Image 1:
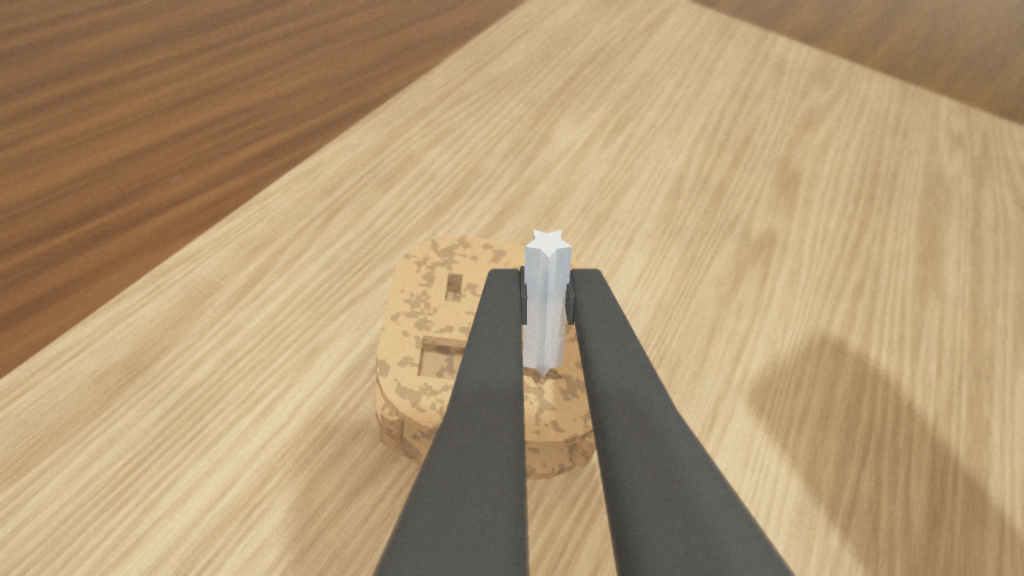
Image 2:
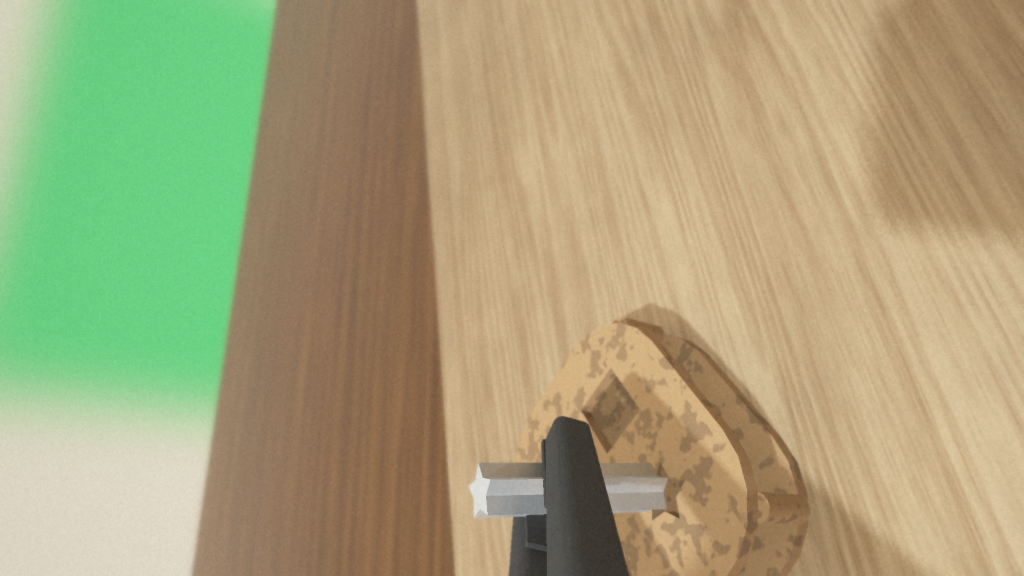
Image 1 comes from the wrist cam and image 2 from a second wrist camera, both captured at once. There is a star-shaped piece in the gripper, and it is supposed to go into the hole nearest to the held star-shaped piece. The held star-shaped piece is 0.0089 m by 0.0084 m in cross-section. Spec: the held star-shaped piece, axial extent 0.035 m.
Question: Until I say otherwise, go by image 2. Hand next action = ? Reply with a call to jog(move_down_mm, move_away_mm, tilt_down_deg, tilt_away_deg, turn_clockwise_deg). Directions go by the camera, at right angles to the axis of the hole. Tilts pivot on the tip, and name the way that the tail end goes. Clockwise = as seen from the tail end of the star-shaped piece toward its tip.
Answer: jog(0.7, -0.2, -4, -9, 1)

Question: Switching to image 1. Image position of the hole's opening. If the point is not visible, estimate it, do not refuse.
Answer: (539, 369)

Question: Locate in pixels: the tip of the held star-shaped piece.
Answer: (542, 361)

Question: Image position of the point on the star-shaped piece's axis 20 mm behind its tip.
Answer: (545, 297)

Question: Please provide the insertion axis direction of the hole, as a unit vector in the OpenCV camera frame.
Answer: [-0.16, 0.67, 0.72]

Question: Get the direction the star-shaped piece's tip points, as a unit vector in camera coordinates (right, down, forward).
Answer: [0.00, 0.73, 0.68]

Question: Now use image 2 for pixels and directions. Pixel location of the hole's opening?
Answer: (663, 493)

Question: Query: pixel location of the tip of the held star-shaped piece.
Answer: (654, 488)

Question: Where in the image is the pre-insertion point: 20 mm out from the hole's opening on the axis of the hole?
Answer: (580, 488)

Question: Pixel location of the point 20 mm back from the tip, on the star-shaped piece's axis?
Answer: (559, 490)

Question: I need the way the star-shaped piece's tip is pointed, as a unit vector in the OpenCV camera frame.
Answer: [0.90, 0.11, 0.43]

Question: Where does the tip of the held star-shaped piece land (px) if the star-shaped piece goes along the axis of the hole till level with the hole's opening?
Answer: (662, 489)

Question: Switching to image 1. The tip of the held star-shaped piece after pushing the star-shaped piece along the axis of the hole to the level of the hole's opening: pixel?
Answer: (540, 367)

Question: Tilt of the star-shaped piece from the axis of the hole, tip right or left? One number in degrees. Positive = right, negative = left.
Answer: +10

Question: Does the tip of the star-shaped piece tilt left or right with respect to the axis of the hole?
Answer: right
